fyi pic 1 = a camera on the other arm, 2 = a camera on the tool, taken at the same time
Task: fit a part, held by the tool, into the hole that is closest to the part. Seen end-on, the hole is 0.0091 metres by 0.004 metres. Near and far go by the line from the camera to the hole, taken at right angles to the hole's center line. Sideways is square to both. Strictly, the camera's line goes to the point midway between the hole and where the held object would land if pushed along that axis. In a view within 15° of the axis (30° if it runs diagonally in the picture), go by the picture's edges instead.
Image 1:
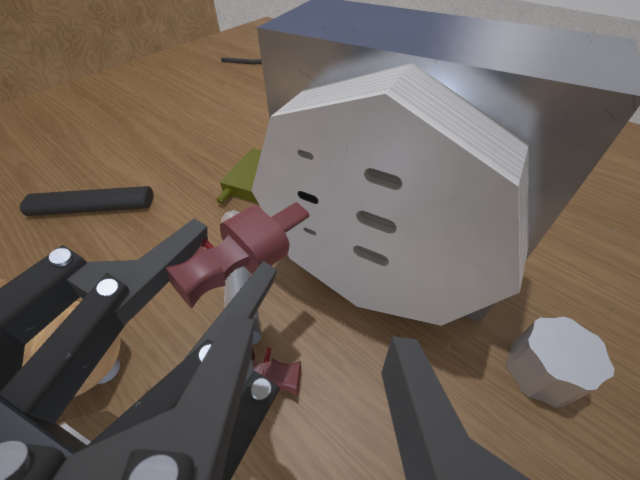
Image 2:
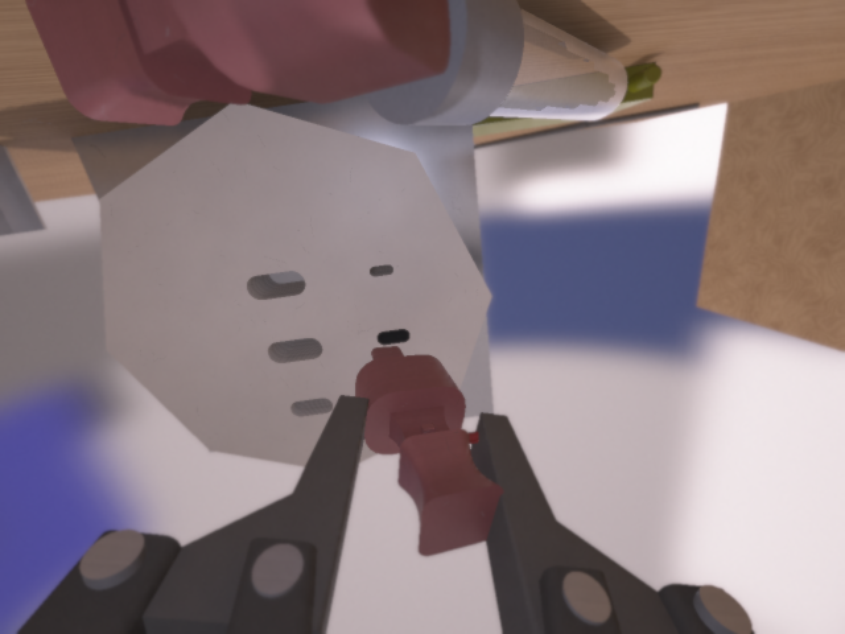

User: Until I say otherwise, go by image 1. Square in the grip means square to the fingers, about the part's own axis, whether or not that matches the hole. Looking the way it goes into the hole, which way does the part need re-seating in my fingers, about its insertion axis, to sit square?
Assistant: Clockwise
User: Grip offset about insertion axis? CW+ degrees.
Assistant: -5°
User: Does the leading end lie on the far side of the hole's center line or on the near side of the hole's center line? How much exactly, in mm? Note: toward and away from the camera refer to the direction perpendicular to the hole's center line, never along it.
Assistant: 1 mm to the near side
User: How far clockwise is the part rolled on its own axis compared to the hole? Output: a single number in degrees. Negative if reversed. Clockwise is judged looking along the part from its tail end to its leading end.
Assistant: 12
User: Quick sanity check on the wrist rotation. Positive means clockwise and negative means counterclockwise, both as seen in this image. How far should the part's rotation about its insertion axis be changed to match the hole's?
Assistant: -12°
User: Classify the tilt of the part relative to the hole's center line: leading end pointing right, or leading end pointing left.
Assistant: Right
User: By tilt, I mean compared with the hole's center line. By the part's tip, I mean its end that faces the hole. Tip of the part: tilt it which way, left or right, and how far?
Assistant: 15° to the left
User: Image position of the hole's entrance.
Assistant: (307, 197)
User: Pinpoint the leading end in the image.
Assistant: (302, 209)
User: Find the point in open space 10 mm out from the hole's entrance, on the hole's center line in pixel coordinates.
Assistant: (294, 213)
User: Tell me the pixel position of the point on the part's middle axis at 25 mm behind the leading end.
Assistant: (248, 244)
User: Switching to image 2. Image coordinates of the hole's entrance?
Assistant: (393, 337)
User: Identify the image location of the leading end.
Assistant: (385, 351)
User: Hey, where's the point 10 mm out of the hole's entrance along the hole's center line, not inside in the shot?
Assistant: (392, 353)
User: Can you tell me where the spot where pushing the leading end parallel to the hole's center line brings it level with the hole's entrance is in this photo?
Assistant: (387, 339)
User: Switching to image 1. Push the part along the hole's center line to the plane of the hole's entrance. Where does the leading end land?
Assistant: (312, 197)
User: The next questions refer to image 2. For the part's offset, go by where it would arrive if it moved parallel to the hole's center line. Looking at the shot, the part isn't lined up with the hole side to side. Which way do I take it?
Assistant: Right
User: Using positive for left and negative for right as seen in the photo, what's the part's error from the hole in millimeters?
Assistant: +2 mm
